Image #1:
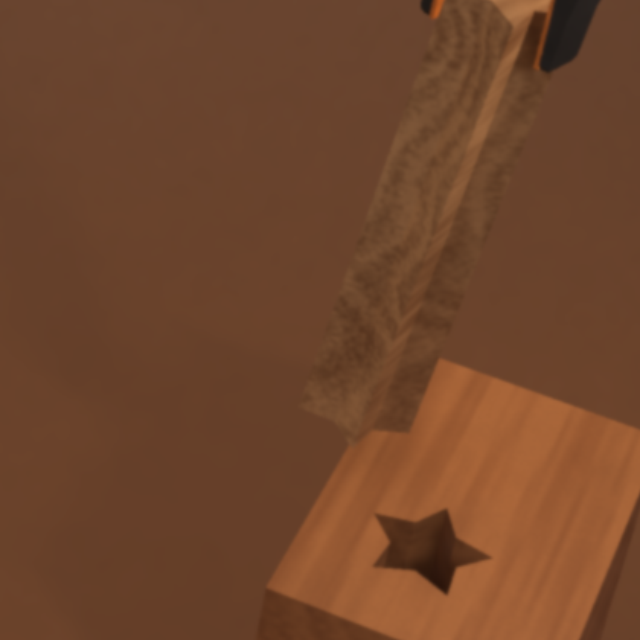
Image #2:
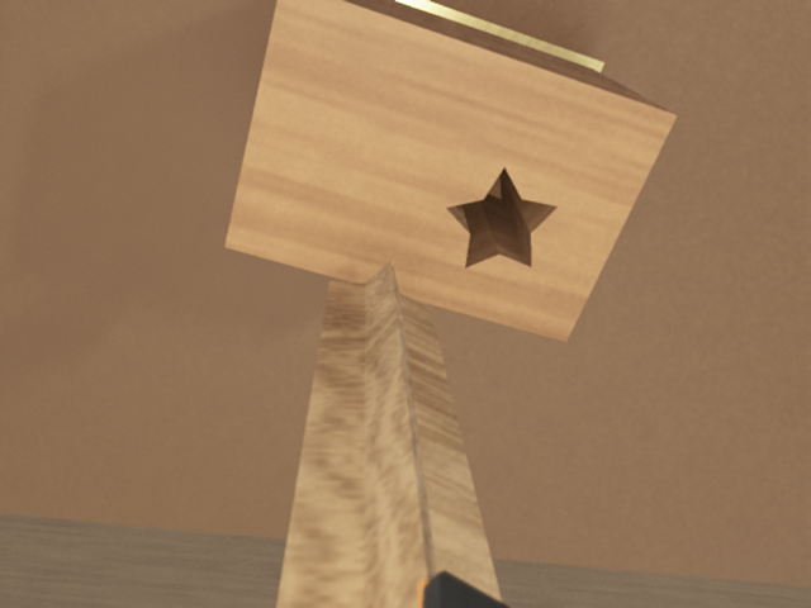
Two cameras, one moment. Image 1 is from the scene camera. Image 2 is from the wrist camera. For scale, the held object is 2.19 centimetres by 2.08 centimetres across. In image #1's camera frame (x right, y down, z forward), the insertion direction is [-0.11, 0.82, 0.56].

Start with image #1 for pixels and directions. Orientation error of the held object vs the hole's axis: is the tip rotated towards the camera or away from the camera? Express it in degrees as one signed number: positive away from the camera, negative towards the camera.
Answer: 1
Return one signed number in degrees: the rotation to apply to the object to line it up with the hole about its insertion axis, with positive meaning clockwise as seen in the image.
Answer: -17
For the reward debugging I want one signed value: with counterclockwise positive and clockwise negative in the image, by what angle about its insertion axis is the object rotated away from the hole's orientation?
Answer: -17°
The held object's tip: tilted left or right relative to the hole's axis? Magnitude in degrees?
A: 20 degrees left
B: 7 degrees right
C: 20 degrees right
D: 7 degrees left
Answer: D
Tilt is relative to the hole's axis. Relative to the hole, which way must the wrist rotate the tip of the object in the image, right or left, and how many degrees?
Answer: Right, 7 degrees
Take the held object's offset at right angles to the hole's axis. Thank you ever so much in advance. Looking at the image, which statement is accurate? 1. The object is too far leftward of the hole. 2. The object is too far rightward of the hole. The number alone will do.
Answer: 1
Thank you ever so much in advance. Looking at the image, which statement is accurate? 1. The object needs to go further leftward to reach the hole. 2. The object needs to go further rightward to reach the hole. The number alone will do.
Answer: 2
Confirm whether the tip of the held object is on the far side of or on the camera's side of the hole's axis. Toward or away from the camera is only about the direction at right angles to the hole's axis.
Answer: far side
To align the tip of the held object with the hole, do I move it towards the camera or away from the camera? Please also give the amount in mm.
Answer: 24.5 mm towards
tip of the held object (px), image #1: [354, 407]
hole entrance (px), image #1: [426, 547]
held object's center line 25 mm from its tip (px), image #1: [390, 311]
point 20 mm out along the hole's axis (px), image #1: [446, 467]
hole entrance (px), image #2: [501, 224]
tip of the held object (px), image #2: [375, 310]
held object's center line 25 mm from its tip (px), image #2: [377, 361]
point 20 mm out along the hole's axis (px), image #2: [516, 262]
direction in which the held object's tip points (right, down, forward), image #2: [-0.05, -0.35, 0.93]
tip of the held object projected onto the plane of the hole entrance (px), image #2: [376, 292]
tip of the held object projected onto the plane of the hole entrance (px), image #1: [347, 440]
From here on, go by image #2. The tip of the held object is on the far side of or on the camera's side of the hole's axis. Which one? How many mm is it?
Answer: 11.5 mm to the far side
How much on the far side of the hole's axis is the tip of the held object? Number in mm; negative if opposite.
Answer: 11.5
